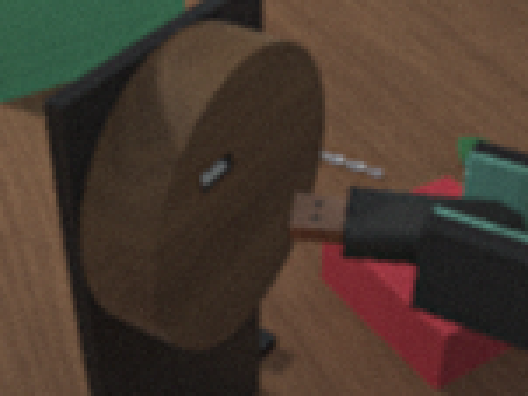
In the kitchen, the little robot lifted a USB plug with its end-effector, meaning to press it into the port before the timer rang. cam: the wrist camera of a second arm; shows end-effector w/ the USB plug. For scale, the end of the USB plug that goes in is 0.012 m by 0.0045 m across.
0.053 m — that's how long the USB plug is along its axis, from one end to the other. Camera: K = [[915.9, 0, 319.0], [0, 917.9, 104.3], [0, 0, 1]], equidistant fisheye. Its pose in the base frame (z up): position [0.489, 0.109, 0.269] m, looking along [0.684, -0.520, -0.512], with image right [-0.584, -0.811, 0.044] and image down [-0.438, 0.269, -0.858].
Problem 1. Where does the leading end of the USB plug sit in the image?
(291, 215)
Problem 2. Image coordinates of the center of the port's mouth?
(217, 172)
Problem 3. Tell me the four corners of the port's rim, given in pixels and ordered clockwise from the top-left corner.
(202, 176), (231, 150), (231, 167), (202, 193)
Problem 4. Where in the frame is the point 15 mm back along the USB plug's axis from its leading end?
(358, 222)
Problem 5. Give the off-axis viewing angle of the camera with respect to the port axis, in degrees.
63
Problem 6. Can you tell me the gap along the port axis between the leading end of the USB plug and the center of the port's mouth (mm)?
22.1
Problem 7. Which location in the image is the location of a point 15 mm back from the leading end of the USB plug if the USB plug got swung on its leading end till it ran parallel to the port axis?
(351, 237)
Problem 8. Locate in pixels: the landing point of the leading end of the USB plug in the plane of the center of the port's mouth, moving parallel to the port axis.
(209, 185)
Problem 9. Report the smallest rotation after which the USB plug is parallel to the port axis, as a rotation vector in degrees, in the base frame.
[-1, 1, -23]
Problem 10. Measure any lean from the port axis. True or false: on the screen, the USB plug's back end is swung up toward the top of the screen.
True
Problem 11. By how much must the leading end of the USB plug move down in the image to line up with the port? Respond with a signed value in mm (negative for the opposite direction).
-3.6
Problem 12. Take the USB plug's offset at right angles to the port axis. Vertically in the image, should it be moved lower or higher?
Higher
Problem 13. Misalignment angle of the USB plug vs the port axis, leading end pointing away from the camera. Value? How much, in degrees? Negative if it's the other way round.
-18
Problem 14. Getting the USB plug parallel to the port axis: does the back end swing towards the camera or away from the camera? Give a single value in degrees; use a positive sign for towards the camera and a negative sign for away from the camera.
18
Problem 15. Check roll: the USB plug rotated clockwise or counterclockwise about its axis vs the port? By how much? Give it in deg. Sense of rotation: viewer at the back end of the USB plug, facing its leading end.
Can't tell exactly from this view: somewhere between 20 deg clockwise and 11 deg counterclockwise. A closer look or another angle would help.
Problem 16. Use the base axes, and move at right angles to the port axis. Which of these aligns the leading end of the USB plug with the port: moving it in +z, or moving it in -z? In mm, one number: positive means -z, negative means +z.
-1.9
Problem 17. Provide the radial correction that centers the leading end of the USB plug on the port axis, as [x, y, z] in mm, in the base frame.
[1.4, -2.9, 1.9]
